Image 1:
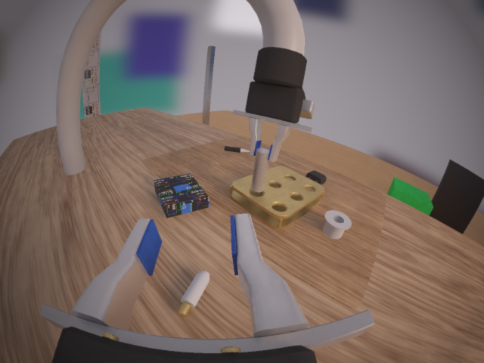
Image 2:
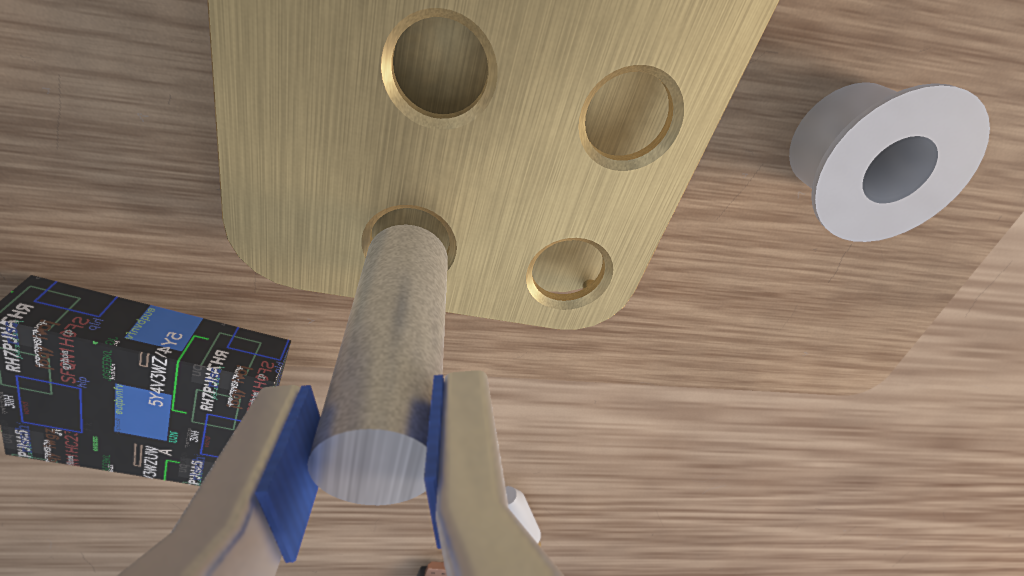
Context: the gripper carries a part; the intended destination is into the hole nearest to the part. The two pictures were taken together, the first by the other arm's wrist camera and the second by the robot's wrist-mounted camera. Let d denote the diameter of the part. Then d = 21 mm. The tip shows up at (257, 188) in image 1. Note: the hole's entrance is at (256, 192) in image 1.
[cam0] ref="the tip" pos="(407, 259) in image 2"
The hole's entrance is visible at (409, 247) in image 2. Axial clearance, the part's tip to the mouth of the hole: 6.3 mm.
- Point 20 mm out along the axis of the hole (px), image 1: (258, 181)
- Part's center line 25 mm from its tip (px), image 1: (259, 174)
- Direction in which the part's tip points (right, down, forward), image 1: [-0.11, 0.87, 0.48]
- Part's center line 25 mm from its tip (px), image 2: (398, 319)
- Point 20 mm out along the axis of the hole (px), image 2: (402, 290)
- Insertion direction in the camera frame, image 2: [-0.07, -0.59, 0.81]
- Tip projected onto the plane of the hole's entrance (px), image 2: (409, 246)
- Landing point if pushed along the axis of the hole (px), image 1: (256, 192)
